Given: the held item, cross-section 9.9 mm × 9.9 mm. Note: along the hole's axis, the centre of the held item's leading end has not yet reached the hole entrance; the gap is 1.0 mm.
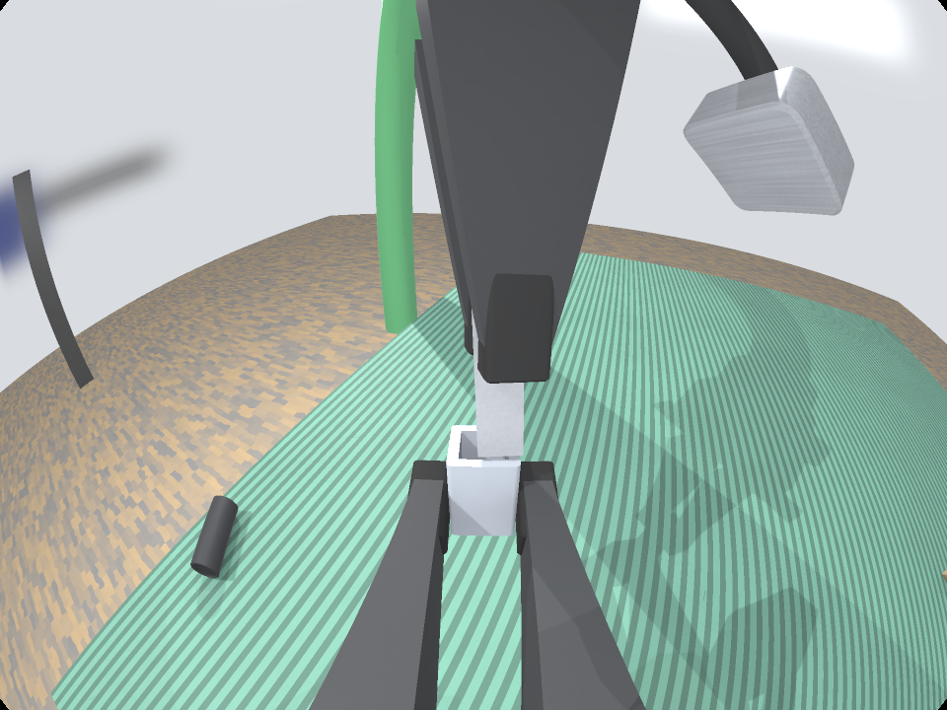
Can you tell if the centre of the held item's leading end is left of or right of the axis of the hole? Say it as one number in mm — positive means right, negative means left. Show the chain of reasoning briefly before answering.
Tip at (499, 445), hole at (483, 444)
Gap along the axis ≈ 1.0 mm
Pushed straight in, it lands at (499, 448)
Its miss has a component of 15.8 px right
Scale that way ≈ 4.28 px/mm
Offset = 15.8 / 4.28 = 3.7 mm
=> 3.7
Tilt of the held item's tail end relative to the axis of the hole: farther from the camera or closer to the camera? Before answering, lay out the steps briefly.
If it were straight, the held item would be seen about 53° from end-on
It's seen about 61° from end-on
Its tail end leans 61 - 53 = 8° farther from the camera, so its tip points closer to the camera
=> farther
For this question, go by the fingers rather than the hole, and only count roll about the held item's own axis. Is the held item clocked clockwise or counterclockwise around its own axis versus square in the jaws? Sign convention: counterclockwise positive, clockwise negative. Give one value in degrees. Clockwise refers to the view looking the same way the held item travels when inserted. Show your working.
Across its tip, its midline runs from (478, 446) to (520, 444)
Square in the fingers, that would run from (478, 448) to (520, 443)
So it's rolled about 10° clockwise
=> -10
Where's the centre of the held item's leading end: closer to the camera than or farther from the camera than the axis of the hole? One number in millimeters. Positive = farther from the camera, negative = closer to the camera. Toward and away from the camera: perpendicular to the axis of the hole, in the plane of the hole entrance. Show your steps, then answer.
Tip at (499, 445), hole at (483, 444)
Gap along the axis ≈ 1.0 mm
Pushed straight in, it lands at (499, 448)
Its miss has a component of 4.1 px closer to the camera
Scale that way ≈ 2.54 px/mm
Offset = 4.1 / 2.54 = 1.6 mm
=> -1.6
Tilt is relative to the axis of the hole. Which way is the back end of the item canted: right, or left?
It's canted left.
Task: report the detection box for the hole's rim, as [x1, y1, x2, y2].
[458, 430, 508, 459]
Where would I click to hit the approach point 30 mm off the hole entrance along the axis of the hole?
(484, 321)
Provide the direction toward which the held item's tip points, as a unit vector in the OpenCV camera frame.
[0.04, 0.97, 0.25]
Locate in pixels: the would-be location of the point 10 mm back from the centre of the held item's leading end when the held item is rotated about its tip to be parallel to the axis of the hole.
(500, 408)
